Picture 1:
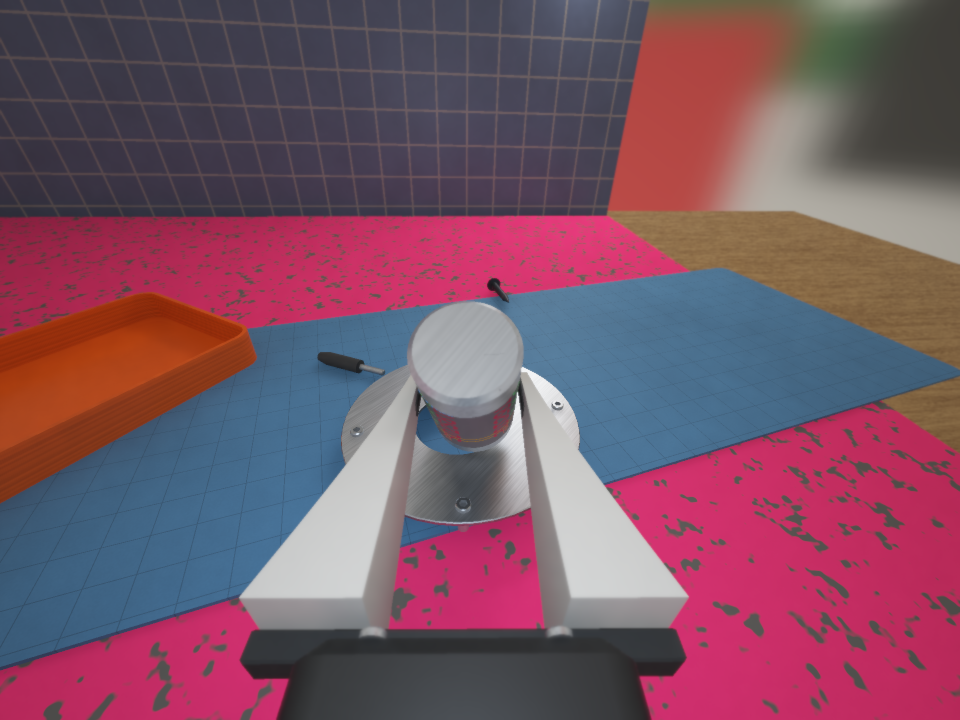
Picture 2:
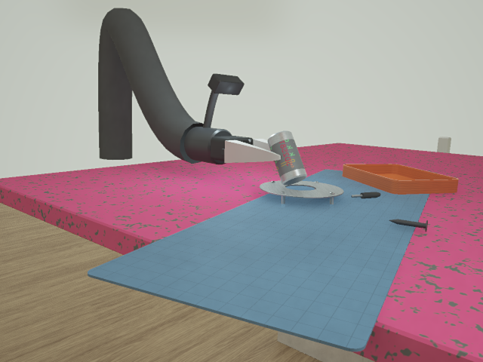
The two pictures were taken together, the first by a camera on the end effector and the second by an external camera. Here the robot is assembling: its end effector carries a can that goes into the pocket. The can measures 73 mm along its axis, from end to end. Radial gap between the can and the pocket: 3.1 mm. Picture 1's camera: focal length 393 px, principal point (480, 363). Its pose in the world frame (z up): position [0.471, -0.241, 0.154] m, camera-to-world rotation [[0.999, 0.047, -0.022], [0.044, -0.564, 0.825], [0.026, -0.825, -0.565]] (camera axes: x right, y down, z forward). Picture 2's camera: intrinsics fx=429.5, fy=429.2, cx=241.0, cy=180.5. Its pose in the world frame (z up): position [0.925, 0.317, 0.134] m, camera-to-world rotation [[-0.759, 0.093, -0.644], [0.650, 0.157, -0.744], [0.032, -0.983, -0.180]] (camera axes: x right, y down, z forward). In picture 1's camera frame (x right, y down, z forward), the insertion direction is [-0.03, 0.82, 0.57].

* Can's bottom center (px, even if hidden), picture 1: (474, 413)
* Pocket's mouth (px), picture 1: (457, 422)
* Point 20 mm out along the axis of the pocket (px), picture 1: (457, 391)
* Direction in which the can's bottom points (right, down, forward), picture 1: [0.03, 0.41, 0.91]
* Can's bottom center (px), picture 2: (294, 180)
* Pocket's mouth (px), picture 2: (300, 187)
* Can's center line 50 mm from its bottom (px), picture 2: (283, 149)
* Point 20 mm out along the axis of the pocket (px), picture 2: (301, 173)
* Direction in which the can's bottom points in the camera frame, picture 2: [0.29, 0.92, -0.25]
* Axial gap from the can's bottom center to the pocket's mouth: 10.1 mm
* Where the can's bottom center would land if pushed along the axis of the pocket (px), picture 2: (294, 187)
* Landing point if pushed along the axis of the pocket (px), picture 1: (474, 428)

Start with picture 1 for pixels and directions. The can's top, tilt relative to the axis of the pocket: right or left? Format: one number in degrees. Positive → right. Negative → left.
-3.7

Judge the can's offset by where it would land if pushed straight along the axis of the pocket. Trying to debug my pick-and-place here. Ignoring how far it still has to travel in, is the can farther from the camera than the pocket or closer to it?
Closer

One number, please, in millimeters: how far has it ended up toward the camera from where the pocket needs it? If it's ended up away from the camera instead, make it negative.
+4.8 mm

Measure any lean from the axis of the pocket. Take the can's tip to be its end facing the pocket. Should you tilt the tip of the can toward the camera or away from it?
toward
